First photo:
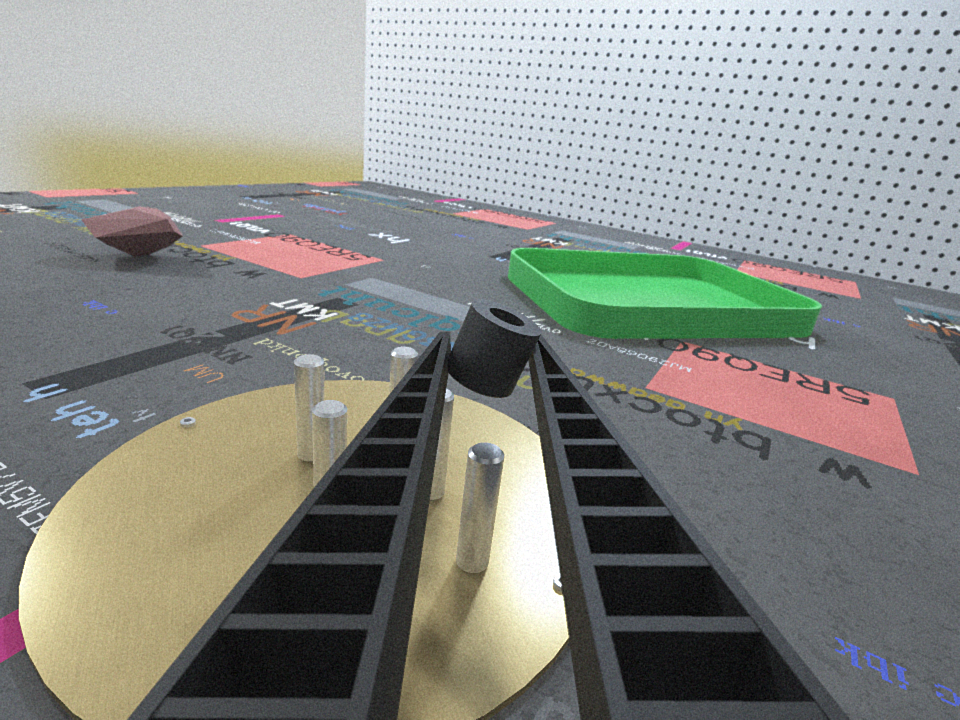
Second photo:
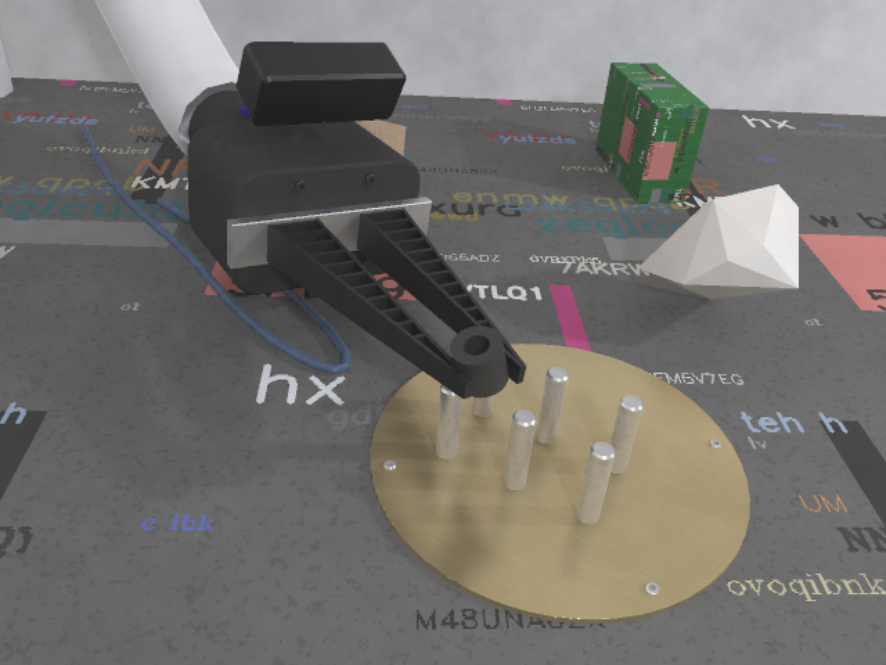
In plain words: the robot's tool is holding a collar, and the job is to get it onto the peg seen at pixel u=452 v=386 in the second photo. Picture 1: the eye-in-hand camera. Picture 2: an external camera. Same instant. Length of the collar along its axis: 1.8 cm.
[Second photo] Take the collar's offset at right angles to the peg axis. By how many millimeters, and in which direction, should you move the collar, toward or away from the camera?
9 mm away from the camera
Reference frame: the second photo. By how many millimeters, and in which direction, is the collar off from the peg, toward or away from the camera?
9 mm toward the camera
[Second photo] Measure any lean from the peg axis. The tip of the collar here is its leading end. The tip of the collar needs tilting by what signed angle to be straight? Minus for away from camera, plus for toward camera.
+11.1°
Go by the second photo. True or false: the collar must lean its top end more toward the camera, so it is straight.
False
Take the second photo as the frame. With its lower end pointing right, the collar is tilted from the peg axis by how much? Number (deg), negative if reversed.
12.4
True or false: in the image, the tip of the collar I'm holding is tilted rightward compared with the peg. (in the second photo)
True
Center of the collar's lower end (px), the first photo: (479, 378)
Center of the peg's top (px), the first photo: (486, 450)
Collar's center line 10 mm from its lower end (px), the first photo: (494, 344)
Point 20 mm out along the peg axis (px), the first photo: (496, 376)
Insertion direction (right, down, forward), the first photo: [-0.11, 0.91, 0.39]
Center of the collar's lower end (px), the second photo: (483, 378)
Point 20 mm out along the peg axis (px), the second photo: (455, 344)
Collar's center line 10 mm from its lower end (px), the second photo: (479, 360)
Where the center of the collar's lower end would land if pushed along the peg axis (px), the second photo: (480, 404)
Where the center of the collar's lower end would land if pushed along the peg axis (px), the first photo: (474, 419)
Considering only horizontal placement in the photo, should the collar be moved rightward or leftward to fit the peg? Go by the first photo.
It should be moved rightward.
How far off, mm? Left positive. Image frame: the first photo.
4 mm
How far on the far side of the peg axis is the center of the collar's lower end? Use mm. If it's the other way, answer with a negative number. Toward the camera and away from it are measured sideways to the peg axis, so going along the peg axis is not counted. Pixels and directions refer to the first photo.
14
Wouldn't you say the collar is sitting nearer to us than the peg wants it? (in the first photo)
No
